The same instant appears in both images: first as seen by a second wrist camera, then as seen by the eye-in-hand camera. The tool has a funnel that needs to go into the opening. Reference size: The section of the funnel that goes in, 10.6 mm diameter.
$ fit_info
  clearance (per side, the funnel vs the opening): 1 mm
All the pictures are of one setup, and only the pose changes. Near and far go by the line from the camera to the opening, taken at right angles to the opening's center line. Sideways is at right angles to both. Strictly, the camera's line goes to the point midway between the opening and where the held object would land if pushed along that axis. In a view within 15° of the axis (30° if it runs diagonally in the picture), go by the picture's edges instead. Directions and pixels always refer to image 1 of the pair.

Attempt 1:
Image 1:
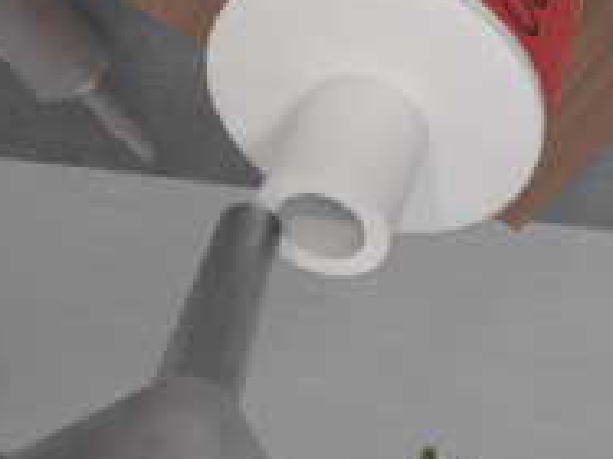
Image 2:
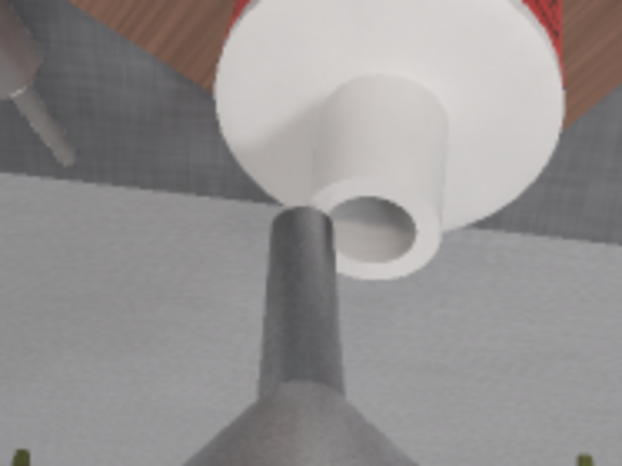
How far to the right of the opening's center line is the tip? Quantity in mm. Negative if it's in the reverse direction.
-8.5
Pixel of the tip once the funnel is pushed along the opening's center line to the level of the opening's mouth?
(256, 215)

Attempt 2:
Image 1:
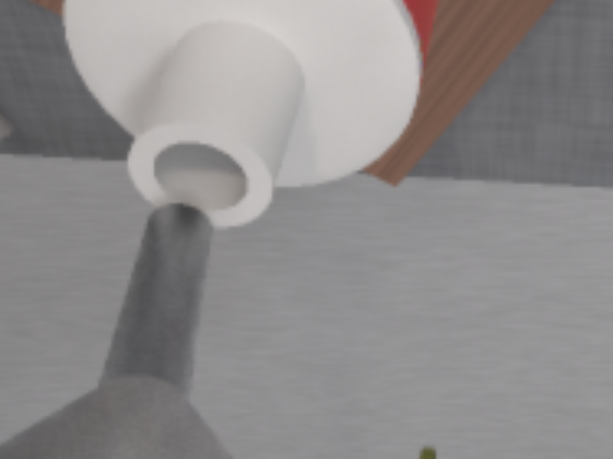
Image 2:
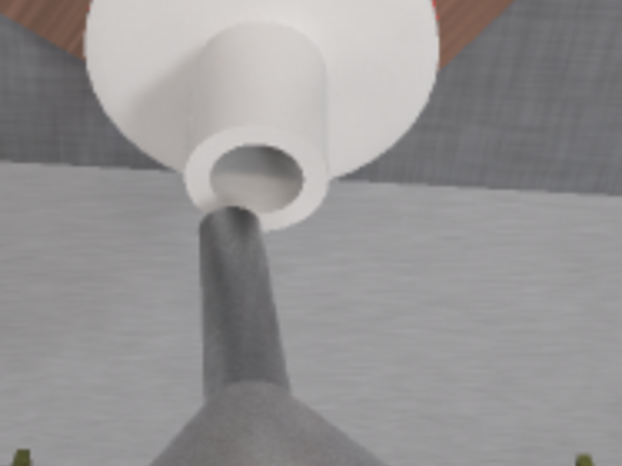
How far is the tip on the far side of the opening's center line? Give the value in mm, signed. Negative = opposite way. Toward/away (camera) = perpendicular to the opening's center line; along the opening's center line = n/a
7.0
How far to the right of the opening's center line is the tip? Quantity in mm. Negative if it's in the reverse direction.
-0.3
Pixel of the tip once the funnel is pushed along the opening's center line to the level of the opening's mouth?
(186, 209)
